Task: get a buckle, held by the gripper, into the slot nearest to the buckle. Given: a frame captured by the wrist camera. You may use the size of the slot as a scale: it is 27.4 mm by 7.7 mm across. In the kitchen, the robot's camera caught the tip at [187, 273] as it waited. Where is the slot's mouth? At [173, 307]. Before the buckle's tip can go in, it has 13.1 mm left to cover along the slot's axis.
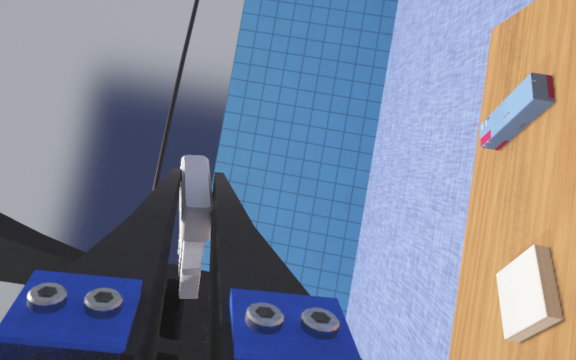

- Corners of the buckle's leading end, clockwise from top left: [178, 249], [195, 250], [197, 299], [178, 298]
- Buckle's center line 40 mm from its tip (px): [195, 187]
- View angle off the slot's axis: 40 degrees
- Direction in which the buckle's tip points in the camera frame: [-0.09, 0.86, 0.50]
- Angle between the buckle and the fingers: 74 degrees
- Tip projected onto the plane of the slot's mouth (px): [180, 296]
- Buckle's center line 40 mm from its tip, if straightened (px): [213, 190]
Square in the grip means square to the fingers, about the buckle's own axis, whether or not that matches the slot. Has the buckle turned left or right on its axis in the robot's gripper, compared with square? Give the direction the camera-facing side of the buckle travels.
Right
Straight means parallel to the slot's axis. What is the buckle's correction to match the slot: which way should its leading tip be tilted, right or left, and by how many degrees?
Left, 8 degrees
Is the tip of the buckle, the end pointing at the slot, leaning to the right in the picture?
Yes
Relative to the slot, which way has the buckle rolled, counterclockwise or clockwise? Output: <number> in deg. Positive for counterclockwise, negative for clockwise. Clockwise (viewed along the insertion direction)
6
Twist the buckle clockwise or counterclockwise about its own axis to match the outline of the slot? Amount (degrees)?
Clockwise, 6 degrees
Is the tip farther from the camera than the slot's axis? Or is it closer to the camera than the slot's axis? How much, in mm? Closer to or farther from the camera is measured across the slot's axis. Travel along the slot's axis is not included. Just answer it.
Farther, 5.8 mm
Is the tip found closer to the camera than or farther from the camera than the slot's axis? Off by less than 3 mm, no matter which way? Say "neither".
Farther
